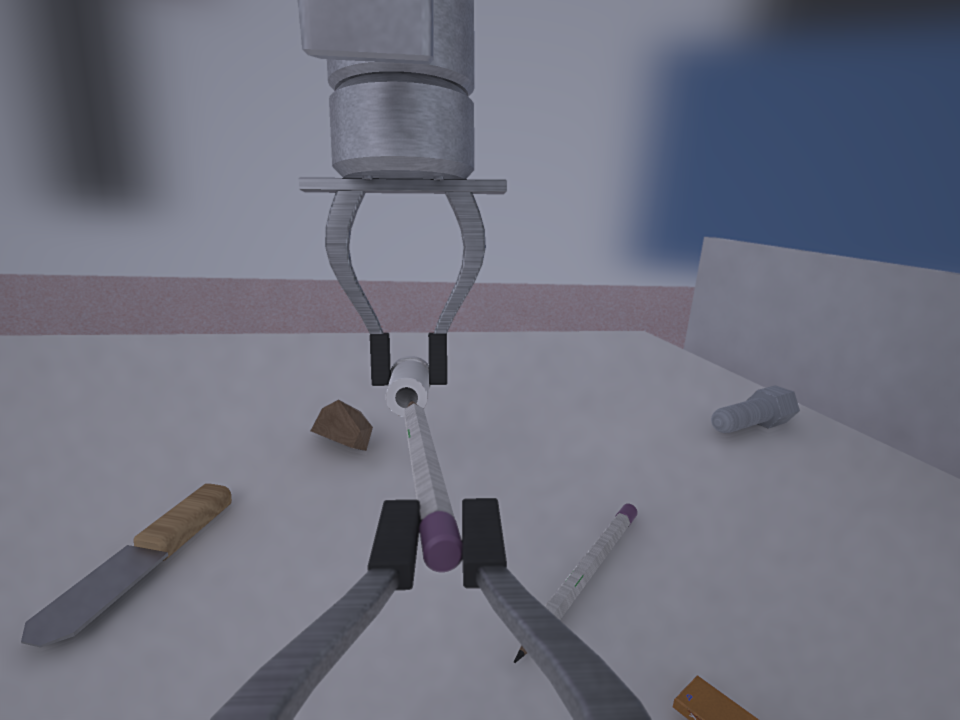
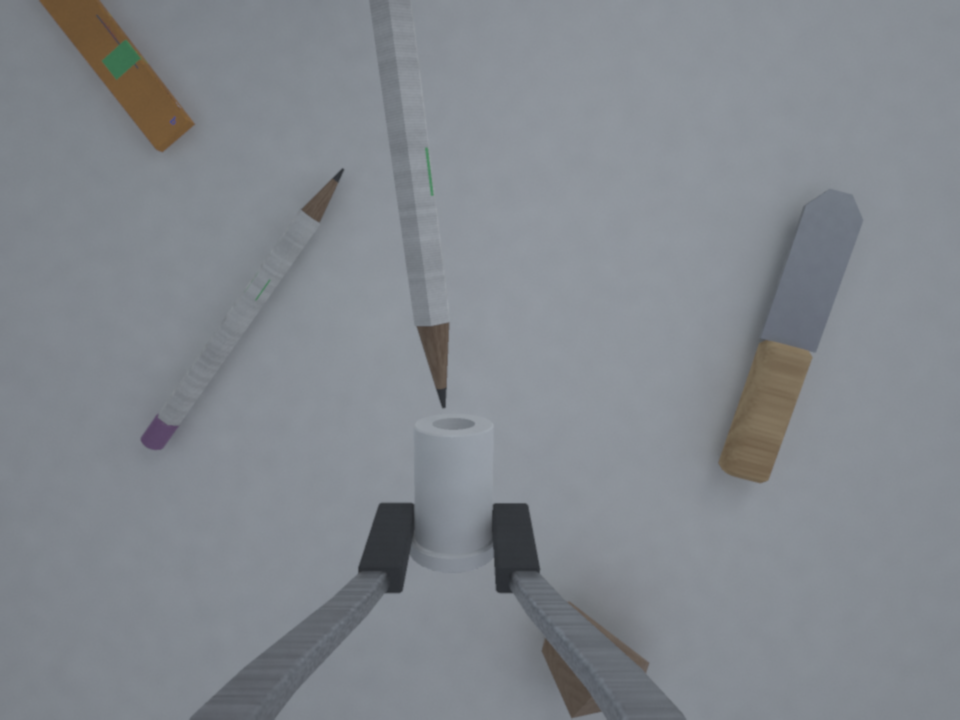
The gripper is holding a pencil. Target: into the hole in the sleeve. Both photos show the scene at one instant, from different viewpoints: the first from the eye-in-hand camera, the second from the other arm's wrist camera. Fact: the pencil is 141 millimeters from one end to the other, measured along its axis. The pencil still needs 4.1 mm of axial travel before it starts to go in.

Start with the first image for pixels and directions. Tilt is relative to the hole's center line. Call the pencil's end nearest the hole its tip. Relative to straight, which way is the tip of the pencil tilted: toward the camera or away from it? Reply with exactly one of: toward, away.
away

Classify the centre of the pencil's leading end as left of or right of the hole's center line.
Right

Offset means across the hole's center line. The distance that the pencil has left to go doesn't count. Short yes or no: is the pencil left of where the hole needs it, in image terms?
No

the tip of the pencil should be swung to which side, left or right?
right

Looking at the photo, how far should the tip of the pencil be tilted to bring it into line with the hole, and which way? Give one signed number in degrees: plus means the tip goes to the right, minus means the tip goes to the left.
6°
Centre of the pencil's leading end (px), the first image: (411, 401)
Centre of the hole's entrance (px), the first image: (406, 397)
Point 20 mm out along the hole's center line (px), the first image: (403, 412)
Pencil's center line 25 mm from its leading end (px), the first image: (414, 415)
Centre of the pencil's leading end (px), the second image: (443, 407)
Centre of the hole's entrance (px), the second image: (453, 423)
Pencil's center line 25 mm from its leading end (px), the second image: (431, 312)
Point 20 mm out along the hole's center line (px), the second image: (453, 347)
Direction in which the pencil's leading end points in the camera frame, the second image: [0.10, 0.96, 0.26]
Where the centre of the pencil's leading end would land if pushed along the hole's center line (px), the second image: (443, 423)
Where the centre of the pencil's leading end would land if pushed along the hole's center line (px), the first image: (411, 398)
